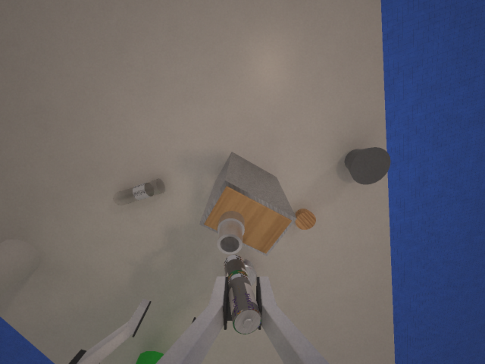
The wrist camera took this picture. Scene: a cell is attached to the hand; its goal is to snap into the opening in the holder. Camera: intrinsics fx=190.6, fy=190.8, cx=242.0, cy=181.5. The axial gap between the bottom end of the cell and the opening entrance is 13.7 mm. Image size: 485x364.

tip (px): (233,263)
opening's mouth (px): (229,244)
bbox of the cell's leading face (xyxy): [223, 254, 242, 272]
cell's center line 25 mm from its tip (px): (239,286)
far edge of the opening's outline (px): (229,252)
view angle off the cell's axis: 32.6°
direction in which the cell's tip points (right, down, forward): [-0.18, -0.15, 0.97]
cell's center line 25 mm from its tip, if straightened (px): (231,294)
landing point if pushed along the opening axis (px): (234,250)
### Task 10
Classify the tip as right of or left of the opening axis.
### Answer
right
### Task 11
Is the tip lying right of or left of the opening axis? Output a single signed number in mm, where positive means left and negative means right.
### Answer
-4.0
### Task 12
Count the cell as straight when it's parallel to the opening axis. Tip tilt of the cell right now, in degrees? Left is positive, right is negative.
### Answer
+9.4°
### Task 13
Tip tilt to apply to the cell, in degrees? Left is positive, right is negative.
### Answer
-9.4°
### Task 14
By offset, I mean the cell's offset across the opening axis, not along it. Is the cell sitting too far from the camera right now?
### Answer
Yes
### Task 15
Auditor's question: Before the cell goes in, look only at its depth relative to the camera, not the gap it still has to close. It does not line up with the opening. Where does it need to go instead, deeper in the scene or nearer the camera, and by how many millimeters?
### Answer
Nearer the camera, 5.5 mm
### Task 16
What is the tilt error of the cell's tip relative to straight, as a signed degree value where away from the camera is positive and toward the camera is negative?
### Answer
+13.4°
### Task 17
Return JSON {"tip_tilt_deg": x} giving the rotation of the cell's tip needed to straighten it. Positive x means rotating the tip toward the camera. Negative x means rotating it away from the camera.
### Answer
{"tip_tilt_deg": 13.4}
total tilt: 16.3°
